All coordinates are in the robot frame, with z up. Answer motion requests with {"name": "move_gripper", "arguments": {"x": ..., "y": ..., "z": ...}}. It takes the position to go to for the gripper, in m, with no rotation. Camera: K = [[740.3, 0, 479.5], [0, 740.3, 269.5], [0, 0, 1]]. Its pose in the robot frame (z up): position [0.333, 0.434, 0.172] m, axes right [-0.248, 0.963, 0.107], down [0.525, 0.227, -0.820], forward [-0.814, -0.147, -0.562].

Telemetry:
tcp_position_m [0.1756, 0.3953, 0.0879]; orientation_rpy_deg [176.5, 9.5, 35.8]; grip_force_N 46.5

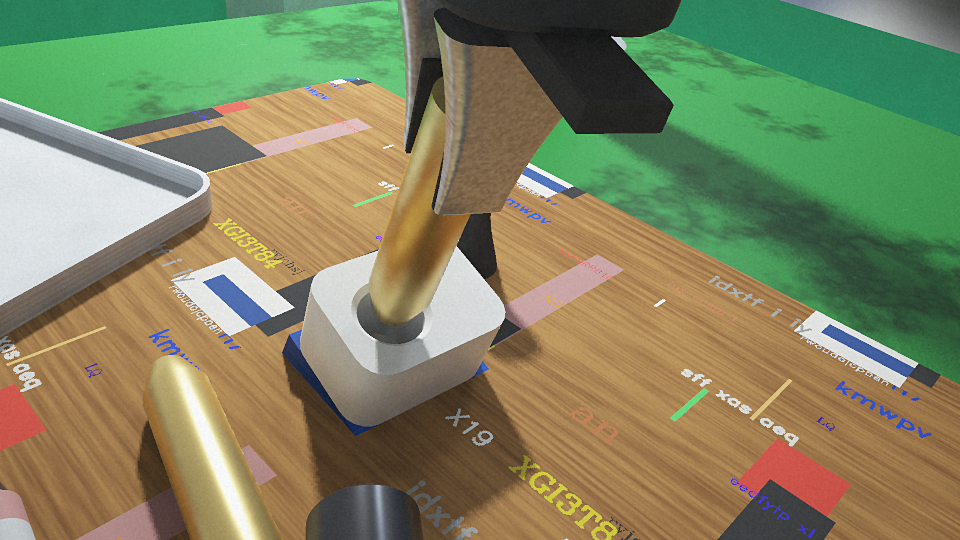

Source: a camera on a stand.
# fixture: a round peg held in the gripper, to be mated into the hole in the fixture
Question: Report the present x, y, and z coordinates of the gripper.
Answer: [0.1756, 0.3953, 0.0879]

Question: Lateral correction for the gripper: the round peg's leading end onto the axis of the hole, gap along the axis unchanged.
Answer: {"name": "move_gripper", "arguments": {"x": 0.1756, "y": 0.3954, "z": 0.0879}}
